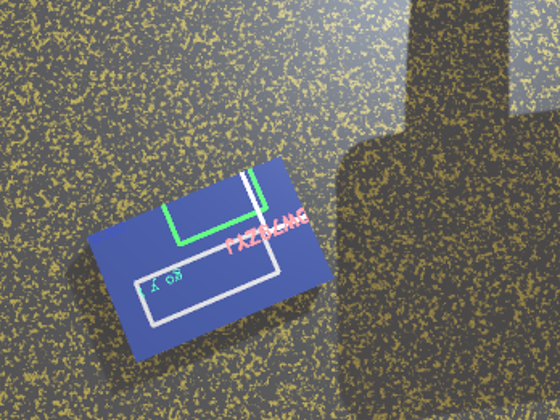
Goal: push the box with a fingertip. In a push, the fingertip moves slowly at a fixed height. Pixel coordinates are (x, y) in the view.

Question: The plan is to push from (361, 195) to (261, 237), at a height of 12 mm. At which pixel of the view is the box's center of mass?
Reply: (209, 258)

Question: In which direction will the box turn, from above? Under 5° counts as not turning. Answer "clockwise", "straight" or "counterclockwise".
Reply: straight
